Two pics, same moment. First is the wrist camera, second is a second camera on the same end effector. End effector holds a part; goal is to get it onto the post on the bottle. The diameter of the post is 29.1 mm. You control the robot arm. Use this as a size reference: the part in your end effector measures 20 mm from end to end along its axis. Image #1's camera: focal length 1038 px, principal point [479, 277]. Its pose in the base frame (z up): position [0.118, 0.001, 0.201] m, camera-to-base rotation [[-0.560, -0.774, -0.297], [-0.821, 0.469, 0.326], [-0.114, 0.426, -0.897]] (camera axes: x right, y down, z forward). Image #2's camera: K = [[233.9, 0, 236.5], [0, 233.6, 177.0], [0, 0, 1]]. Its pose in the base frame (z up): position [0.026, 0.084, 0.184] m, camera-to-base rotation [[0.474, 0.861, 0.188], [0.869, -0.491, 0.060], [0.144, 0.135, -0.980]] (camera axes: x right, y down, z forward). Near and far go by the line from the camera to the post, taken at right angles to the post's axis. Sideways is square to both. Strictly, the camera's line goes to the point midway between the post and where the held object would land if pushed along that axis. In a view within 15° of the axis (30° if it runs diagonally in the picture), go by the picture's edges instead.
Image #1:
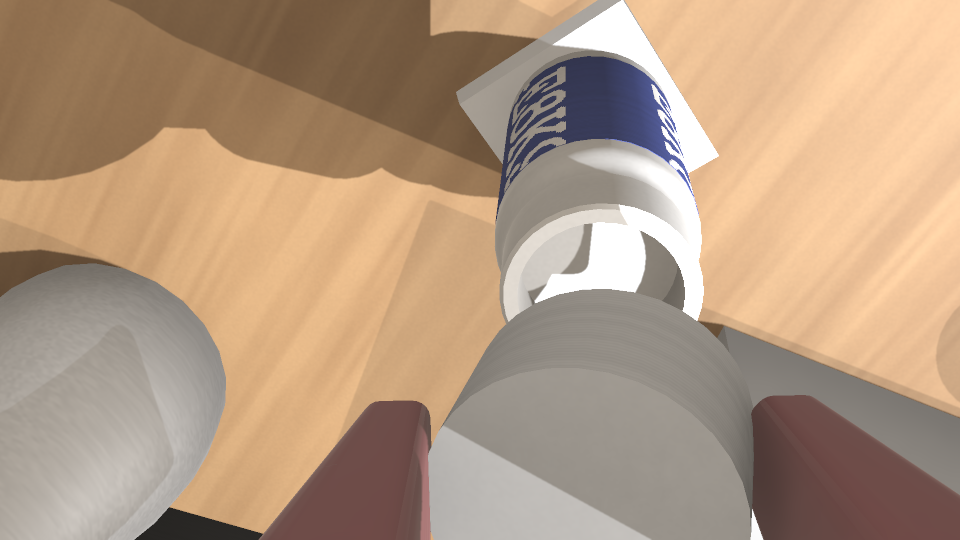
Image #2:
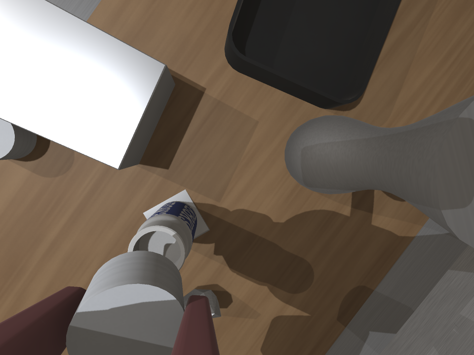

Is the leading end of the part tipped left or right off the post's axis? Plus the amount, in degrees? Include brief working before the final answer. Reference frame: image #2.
Leading end at [137, 290]
10 mm back along its center line: [134, 309]
If it were straight, that would be at [128, 306]
The difference has a component of 6.5 px right
At about 2.99 px/mm, that's 6.5 / 2.99 = 2.2 mm
Its back end leans asin(2.2 / 10) = 13° that way, so its leading end points left
So: left, 13 deg
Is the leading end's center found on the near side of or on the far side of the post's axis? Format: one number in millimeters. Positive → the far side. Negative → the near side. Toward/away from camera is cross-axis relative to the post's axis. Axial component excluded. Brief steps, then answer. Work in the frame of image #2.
Image #2: leading end at [137, 290], post at [156, 253]
Image #1: leading end at [609, 418], post at [600, 297]
Let g be the gap along the axis, d the offset away from image #2's camera, and s the offset to the right in image #2
s ≈ 0.8 mm
In image #2 it looks 14.2 mm out along the axis: 0.41 g + 0.91 d - 0.01 s = 14.2
In image #1 it looks 14.0 mm out along the axis: 0.5 g - 0.74 d - 0.45 s = 14.0
Solving: g = 31.1 mm, d = 1.6 mm
So: 1.6
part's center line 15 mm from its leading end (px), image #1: [588, 489]
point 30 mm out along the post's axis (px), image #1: [609, 425]
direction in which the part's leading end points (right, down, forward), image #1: [0.25, -0.37, 0.89]
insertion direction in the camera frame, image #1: [0.07, -0.49, 0.87]
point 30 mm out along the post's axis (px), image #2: [138, 284]
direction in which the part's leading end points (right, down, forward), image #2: [-0.28, -0.19, 0.94]
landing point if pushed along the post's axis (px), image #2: [156, 257]
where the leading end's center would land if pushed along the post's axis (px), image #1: [600, 286]
